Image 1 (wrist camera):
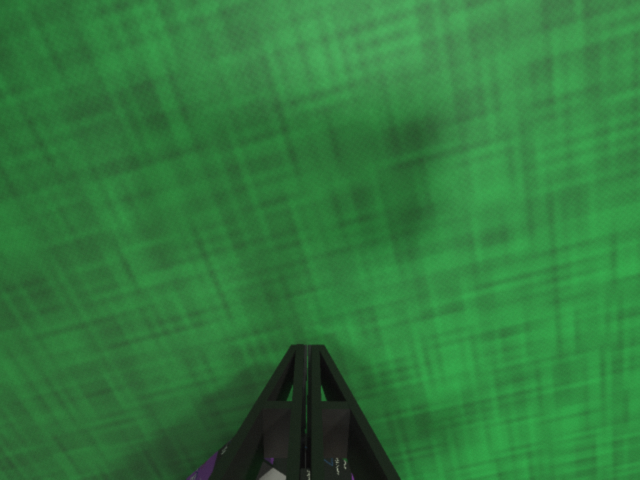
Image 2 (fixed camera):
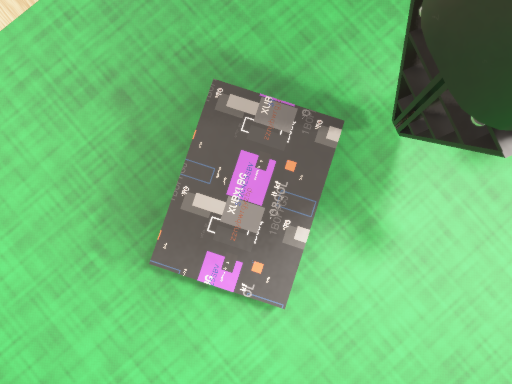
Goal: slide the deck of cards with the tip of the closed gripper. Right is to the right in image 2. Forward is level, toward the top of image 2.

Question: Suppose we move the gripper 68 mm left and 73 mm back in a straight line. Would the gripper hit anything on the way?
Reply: Yes.
